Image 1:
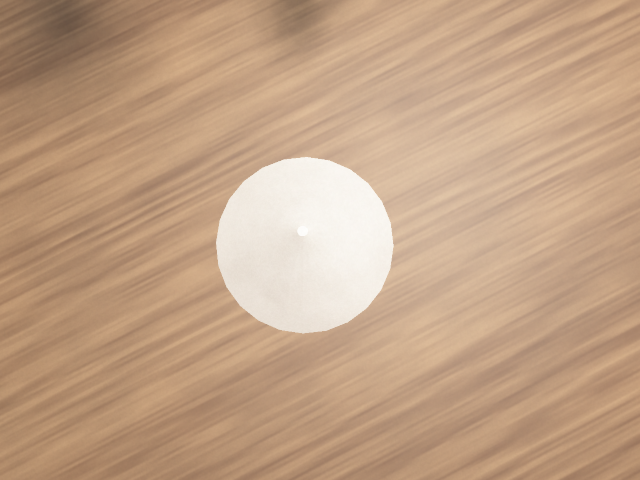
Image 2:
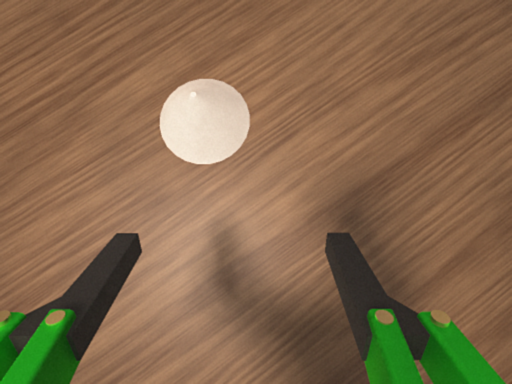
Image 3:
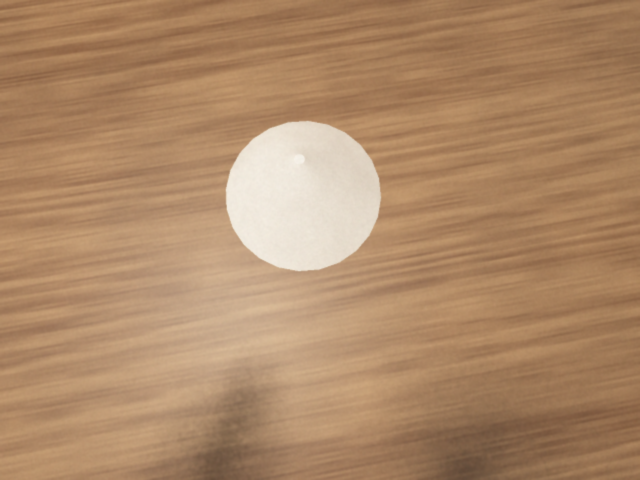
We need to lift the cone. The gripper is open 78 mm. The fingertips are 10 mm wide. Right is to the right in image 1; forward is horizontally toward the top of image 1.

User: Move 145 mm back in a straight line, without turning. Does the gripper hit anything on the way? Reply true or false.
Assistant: false
